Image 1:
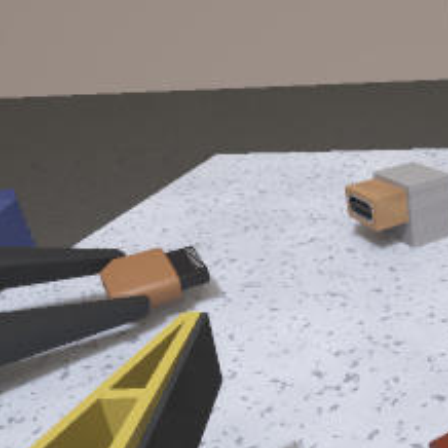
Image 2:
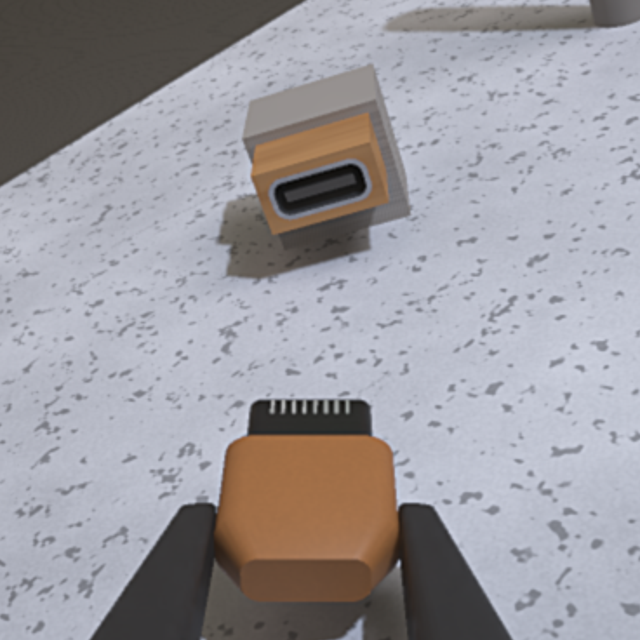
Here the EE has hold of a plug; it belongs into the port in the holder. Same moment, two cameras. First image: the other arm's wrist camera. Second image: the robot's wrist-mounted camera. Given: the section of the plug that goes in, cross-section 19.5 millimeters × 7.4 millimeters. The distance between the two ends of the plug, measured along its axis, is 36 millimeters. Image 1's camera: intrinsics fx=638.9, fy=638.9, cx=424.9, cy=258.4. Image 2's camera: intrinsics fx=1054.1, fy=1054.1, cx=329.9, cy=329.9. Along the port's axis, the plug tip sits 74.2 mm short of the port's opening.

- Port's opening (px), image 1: [360, 208]
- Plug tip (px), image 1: [200, 263]
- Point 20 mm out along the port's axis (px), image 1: [321, 219]
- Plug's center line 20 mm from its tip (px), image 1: [150, 278]
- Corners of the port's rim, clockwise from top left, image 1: [348, 194], [370, 205], [372, 222], [350, 210]
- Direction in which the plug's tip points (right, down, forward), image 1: [0.81, -0.28, 0.51]
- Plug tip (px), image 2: [310, 416]
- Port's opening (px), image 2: [320, 189]
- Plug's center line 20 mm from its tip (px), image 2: [308, 500]
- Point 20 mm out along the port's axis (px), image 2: [318, 232]
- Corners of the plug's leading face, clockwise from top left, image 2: [248, 398], [371, 398], [370, 435], [250, 435]
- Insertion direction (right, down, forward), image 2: [0.01, -0.54, 0.84]
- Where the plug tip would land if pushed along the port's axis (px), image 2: [319, 210]
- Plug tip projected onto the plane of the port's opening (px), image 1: [359, 216]
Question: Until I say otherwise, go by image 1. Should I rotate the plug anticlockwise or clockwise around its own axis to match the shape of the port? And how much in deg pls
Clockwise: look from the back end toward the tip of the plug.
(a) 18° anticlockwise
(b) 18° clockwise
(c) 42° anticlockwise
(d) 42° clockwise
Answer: a
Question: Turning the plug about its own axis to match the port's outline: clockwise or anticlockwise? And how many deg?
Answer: 18° anticlockwise
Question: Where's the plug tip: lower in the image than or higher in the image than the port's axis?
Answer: Lower
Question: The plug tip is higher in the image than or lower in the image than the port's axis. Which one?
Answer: Lower
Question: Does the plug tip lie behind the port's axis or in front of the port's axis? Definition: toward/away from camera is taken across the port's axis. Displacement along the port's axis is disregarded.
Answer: Behind
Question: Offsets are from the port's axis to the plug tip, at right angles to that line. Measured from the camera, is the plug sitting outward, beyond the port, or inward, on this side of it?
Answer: Outward
